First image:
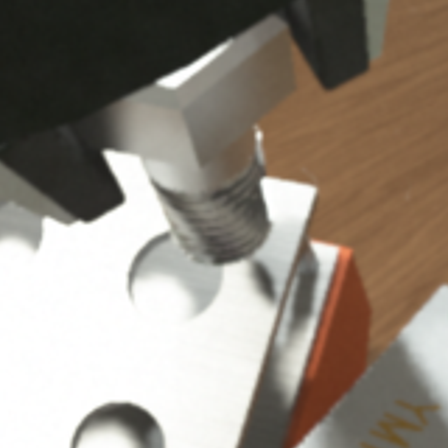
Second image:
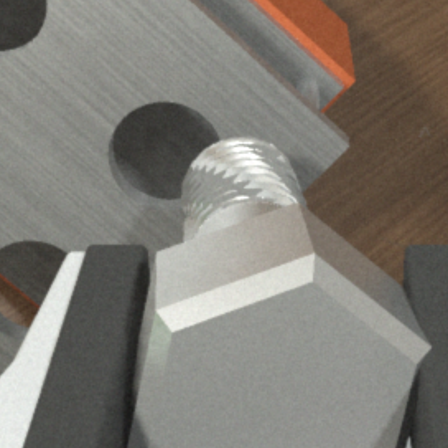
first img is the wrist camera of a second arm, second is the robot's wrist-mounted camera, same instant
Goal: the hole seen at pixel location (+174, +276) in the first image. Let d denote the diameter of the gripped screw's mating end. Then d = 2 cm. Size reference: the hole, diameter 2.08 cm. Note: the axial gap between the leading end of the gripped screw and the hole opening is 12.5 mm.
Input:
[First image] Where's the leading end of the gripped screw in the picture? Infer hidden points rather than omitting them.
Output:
(222, 221)
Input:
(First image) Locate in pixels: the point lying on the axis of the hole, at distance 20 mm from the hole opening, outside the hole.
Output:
(141, 239)
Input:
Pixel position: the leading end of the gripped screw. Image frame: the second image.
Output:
(239, 190)
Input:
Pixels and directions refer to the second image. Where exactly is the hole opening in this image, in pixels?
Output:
(165, 156)
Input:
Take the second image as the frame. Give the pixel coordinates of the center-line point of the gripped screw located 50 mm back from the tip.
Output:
(269, 347)
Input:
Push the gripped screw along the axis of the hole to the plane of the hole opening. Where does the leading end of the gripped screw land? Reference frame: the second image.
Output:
(244, 162)
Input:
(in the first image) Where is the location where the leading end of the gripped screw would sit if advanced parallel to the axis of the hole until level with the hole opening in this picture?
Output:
(238, 245)
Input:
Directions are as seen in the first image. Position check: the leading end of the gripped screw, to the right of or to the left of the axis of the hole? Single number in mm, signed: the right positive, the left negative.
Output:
13
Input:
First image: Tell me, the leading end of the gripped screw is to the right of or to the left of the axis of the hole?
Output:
right
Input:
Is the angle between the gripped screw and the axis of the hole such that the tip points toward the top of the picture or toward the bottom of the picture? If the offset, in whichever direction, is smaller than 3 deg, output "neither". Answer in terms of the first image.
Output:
down
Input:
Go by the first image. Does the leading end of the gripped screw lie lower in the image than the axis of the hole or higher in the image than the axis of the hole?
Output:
higher
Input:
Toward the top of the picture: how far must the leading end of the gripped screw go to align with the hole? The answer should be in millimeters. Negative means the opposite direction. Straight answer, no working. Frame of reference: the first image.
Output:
-5
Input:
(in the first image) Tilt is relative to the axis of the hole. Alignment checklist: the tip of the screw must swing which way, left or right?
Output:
right
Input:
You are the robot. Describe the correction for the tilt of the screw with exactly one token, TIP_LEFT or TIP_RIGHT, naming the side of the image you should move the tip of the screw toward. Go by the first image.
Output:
TIP_RIGHT
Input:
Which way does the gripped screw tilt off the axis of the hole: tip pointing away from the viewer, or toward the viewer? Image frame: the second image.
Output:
away
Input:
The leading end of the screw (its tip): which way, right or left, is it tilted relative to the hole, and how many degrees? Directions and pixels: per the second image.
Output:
Left, 7°
